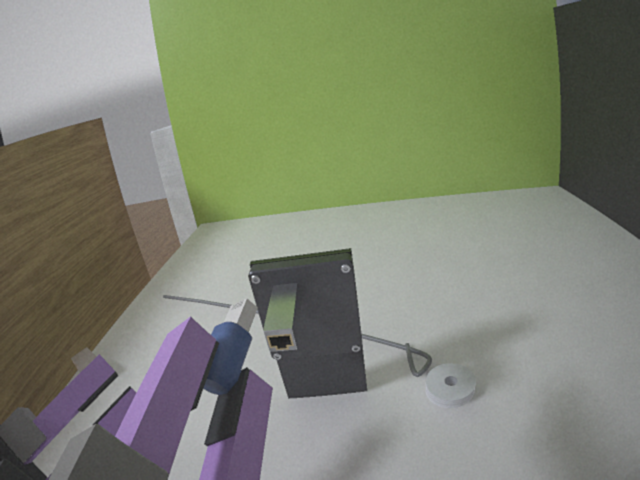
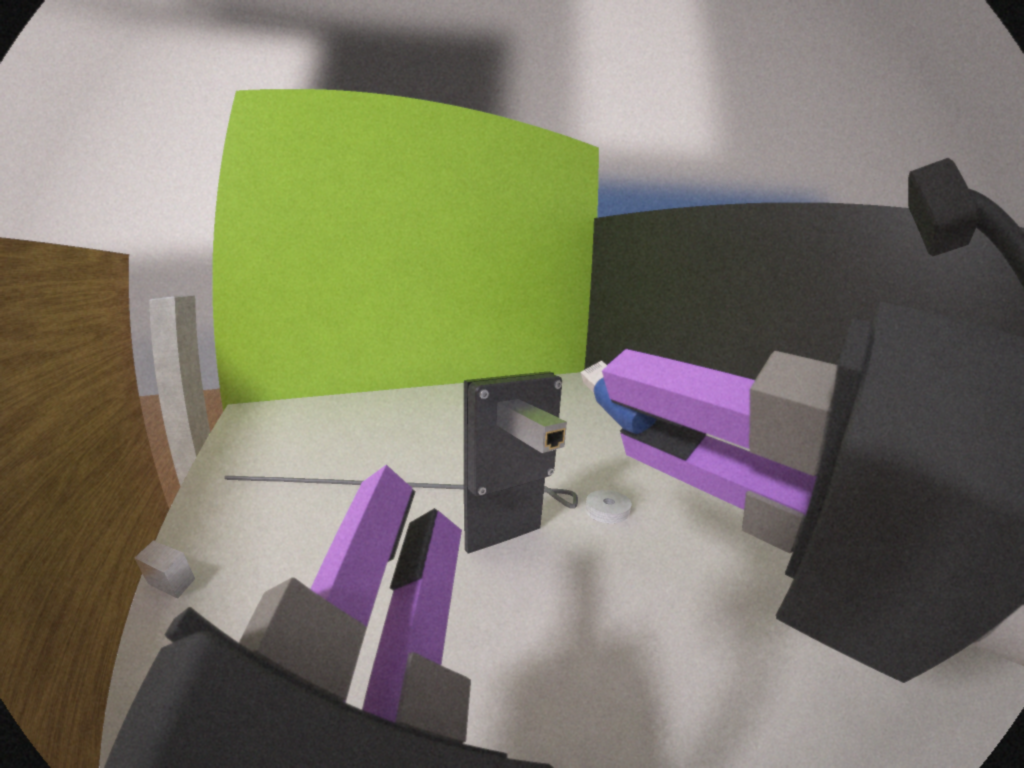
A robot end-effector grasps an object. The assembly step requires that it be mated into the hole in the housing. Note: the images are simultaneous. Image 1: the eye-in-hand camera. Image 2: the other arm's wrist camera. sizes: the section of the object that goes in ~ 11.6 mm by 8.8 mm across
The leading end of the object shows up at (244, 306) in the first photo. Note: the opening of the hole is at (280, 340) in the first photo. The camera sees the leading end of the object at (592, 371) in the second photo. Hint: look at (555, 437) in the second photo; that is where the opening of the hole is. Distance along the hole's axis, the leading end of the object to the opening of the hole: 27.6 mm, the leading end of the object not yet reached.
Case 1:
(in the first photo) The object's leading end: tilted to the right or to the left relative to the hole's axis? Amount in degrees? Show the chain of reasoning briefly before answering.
Leading end at (244, 306)
30 mm back along its center line: (221, 362)
If it were straight, that would be at (230, 350)
The difference has a component of 7.4 px to the left
At about 2.56 px/mm, that's 7.4 / 2.56 = 2.9 mm
Its rear end leans asin(2.9 / 30) = 6° that way, so its leading end points to the right
So: right, 6°
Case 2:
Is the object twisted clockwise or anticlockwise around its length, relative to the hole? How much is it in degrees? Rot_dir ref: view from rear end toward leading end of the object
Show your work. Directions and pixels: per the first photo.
Across its leading end, its midline runs from (237, 300) to (251, 311)
Matched to the hole, that would run from (241, 299) to (247, 312)
So it's rolled about 30° anticlockwise
So: anticlockwise, 30°
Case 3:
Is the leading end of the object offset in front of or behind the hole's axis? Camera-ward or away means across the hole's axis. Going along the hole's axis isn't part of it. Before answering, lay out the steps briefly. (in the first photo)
The first photo: leading end at (244, 306), hole at (280, 340)
The second photo: leading end at (592, 371), hole at (555, 437)
Let g be the gap along the axis, d the offset away from the first photo's camera, and s the offset to the right in the first photo
s ≈ -21.4 mm
In the first photo it looks -12.6 mm out along the axis: 0.65 g + 0.76 d + 0.06 s = -12.6
In the second photo it looks -35.3 mm across the axis (down is positive): 0.99 d - 0.15 s = -35.3
Solving: g = 28.1 mm, d = -38.9 mm
So: in front
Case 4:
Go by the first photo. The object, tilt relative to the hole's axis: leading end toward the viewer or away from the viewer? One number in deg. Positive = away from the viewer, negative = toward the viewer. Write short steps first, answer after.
If it were straight, the object would be seen about 37° from end-on
It's seen about 55° from end-on
Its rear end leans 55 - 37 = 18° away from the viewer, so its leading end points toward the viewer
So: -18
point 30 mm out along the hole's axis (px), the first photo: (274, 378)
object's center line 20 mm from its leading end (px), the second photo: (615, 392)
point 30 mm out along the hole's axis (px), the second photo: (592, 457)
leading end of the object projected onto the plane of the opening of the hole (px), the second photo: (555, 360)
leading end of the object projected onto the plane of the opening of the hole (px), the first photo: (254, 275)
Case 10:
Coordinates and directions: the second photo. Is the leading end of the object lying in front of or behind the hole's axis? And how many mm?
in front, 22.3 mm
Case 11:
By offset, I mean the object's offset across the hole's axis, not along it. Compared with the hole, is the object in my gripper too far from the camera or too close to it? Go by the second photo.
It's too close to the camera.
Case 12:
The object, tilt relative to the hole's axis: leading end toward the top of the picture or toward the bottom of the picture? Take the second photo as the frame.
up
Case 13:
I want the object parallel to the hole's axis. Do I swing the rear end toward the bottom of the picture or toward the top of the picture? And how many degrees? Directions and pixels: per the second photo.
up, 18°
